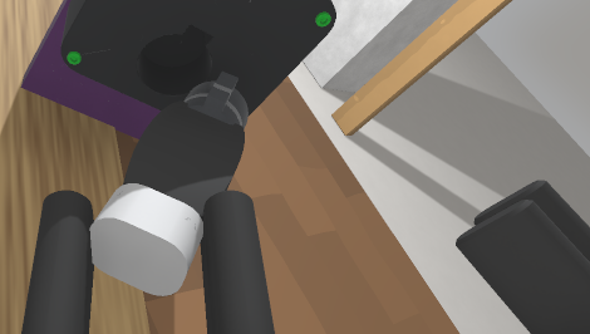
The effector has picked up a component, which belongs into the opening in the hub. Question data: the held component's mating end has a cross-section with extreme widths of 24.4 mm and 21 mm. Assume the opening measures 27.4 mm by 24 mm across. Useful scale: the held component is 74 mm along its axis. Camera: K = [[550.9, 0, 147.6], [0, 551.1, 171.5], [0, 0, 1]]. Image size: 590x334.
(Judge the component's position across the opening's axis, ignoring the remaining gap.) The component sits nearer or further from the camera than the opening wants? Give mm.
Further, 12.3 mm.
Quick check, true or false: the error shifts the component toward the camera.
False
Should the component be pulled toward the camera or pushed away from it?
pulled
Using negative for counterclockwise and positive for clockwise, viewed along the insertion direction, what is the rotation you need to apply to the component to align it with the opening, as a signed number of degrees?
+18°
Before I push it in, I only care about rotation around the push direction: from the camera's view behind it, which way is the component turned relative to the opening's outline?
Counterclockwise
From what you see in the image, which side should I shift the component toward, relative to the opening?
The left
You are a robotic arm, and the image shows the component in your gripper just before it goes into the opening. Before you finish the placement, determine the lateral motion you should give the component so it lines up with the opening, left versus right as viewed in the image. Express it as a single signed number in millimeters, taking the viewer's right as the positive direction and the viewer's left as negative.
-12.1 mm
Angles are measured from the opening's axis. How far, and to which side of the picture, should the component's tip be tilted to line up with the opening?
18° to the left
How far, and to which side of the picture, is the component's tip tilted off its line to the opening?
18° to the right
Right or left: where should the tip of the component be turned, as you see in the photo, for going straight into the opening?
left
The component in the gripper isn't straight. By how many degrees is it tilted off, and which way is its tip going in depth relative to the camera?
16°, tip away from the camera
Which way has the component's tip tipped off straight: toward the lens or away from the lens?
Away from the lens, by 16°.
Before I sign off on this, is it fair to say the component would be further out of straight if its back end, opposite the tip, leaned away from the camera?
No
